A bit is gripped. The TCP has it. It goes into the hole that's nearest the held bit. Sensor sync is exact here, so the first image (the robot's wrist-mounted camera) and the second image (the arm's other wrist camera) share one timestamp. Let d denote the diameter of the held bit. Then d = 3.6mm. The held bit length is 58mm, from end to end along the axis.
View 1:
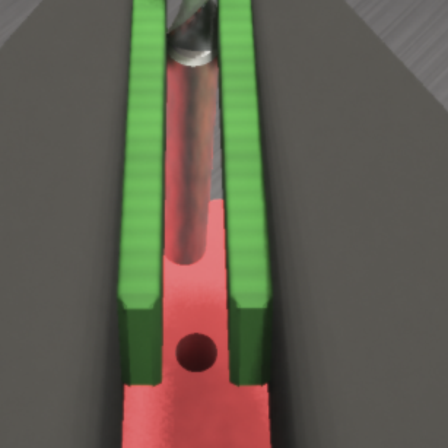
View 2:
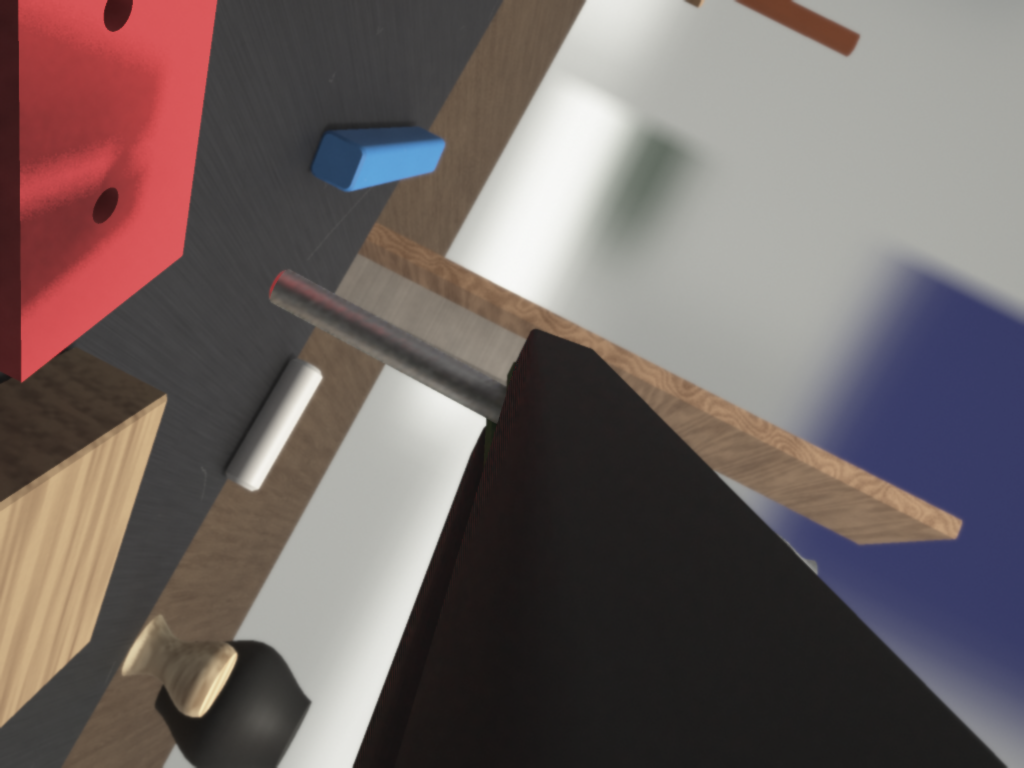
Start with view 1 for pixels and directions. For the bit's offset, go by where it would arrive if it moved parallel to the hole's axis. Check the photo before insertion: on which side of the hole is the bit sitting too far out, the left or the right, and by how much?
The left, 0.9 mm
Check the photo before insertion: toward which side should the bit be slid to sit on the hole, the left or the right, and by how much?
The right, 0.9 mm
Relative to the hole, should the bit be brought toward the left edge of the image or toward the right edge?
It should be brought toward the right edge.
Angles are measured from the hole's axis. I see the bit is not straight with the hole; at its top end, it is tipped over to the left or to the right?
It is tipped to the right.
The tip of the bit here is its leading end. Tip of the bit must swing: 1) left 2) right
2
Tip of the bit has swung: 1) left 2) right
1
